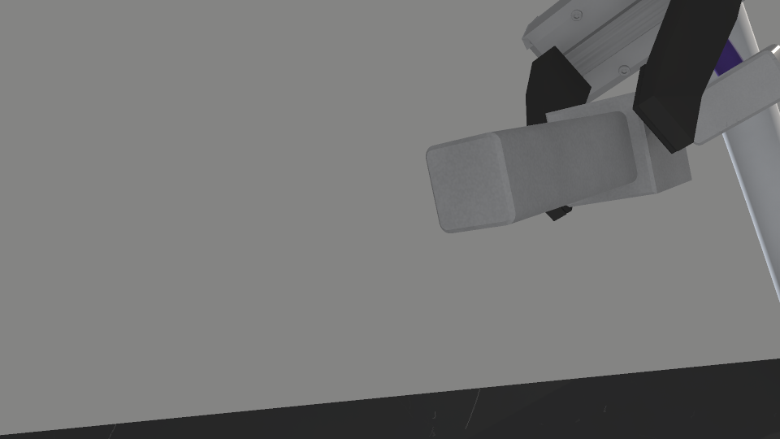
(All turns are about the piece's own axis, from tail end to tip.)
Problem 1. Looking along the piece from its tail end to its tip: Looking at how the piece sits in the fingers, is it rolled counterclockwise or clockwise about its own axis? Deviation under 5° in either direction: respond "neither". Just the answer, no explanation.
Counterclockwise

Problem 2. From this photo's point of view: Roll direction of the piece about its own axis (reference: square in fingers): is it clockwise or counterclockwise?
Clockwise

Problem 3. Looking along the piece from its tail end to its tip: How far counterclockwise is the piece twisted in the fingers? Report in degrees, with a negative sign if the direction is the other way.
19
